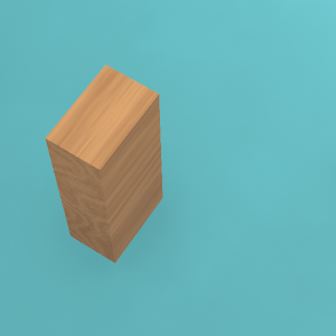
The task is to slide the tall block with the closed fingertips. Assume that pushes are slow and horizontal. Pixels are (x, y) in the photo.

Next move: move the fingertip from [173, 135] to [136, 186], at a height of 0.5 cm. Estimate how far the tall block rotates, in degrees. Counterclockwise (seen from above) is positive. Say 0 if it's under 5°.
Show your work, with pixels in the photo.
In the photo, it goes mostly down.
The center of mass is at [110, 171]. Projected to the push's height, it's at [116, 212].
The push's line passes through the center of mass.
Pushing down, through the center of mass, slides it with almost no turn.
Answer: 0
